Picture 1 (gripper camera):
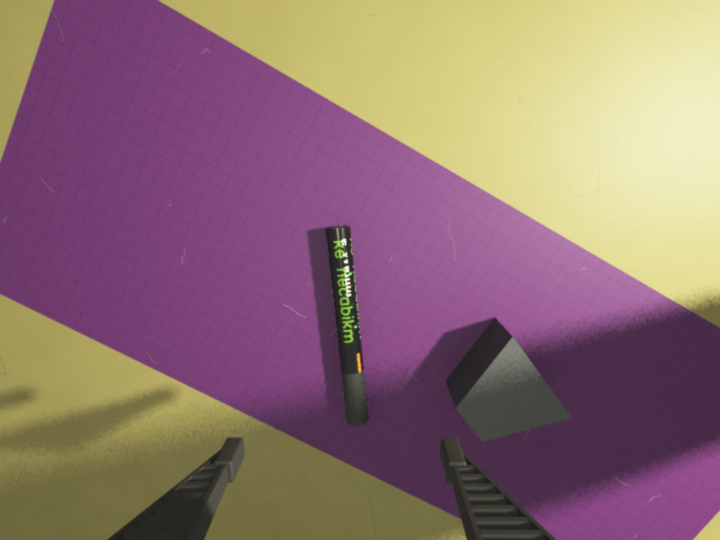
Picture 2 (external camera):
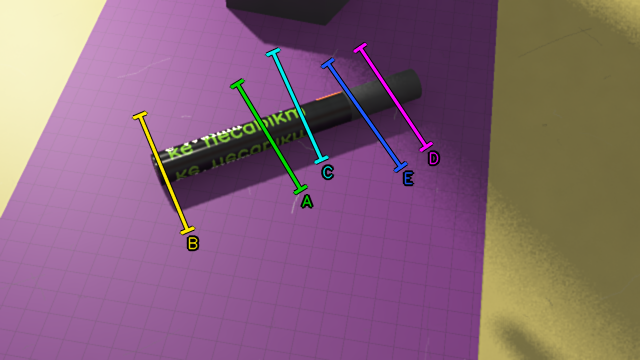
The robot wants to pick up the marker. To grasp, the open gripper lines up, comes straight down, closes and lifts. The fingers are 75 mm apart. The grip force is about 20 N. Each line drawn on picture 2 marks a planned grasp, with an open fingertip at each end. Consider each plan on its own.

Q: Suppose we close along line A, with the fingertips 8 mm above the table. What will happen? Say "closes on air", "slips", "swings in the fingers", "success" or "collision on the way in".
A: success

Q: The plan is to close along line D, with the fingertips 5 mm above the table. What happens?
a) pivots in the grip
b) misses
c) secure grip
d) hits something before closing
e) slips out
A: c

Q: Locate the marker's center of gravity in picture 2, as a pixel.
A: (291, 124)

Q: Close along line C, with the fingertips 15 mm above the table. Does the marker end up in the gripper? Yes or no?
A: No

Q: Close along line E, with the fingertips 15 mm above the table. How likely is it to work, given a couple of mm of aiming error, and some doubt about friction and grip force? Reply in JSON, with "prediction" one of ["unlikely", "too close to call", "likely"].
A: {"prediction": "unlikely"}
